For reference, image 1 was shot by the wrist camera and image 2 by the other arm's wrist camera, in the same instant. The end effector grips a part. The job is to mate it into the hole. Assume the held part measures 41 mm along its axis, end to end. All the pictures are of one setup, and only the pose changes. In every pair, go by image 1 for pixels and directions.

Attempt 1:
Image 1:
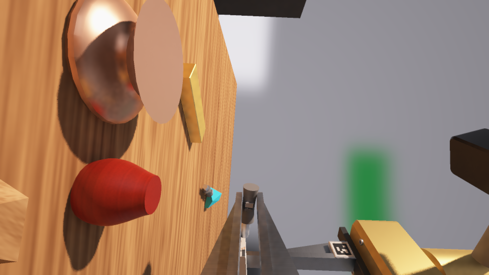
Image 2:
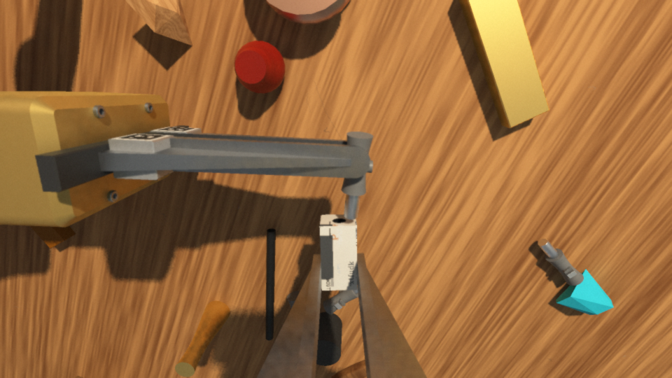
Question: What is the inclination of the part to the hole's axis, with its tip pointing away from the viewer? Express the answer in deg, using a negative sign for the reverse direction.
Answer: -5
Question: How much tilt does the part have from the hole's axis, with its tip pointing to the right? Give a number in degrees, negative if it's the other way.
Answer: -10
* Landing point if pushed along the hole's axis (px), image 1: (244, 239)
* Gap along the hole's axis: 4.6 mm

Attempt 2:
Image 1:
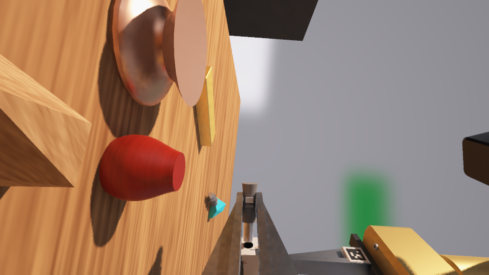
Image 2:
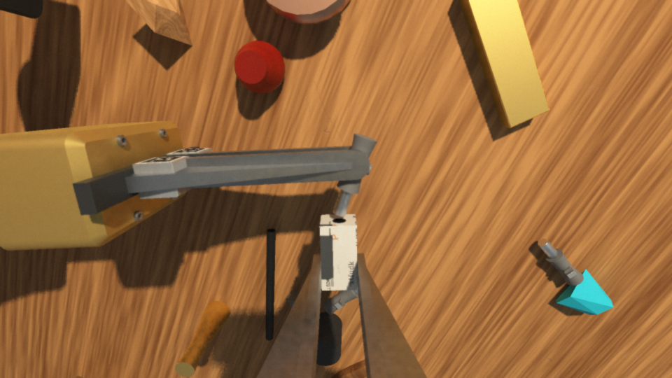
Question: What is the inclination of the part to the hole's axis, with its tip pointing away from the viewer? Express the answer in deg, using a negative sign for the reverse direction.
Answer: -19
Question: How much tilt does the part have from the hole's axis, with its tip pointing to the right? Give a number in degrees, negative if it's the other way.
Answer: -2
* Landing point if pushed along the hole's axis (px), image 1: (248, 244)
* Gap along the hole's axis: 3.8 mm

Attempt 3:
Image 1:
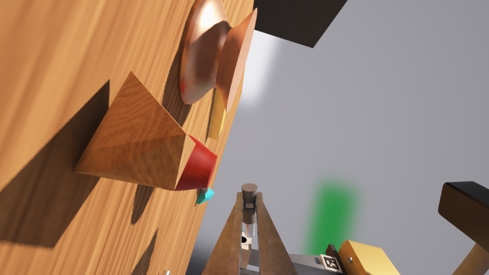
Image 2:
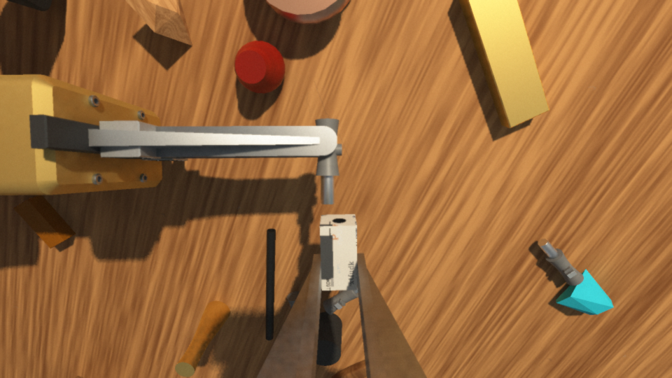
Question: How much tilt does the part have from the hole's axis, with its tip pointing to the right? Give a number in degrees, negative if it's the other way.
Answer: 12
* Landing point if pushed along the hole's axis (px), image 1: (246, 245)
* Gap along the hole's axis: 10.3 mm

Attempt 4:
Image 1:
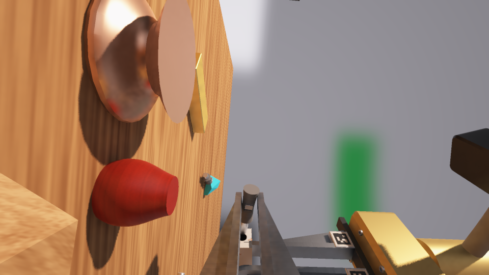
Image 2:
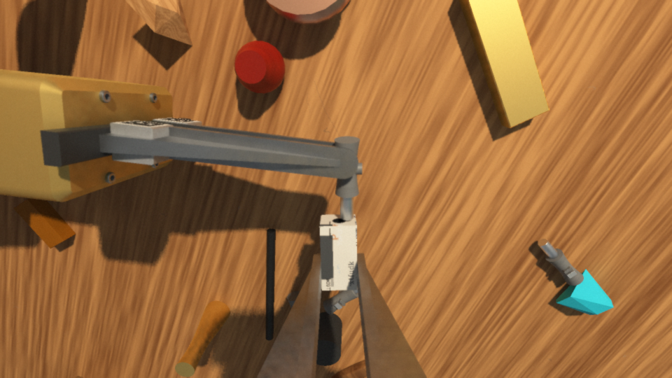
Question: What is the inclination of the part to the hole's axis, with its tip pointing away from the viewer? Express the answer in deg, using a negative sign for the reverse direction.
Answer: 0
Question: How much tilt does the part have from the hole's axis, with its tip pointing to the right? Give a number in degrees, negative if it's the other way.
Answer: -10
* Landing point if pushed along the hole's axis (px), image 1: (242, 233)
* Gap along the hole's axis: 1.8 mm

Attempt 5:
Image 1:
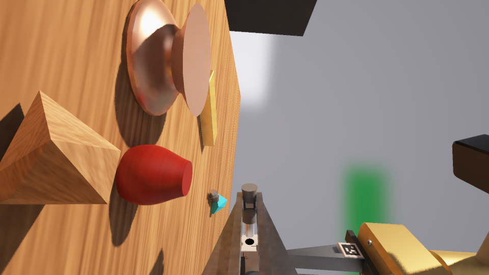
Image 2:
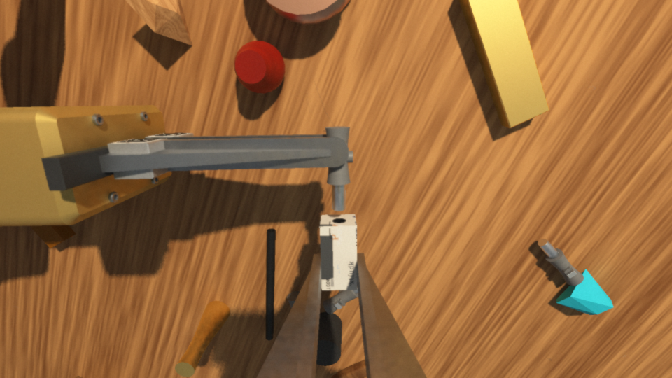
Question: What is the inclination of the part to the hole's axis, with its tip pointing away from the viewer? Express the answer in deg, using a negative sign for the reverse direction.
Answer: 0
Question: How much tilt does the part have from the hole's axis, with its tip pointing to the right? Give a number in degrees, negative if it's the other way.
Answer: 0
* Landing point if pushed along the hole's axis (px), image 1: (249, 241)
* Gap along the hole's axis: 6.4 mm
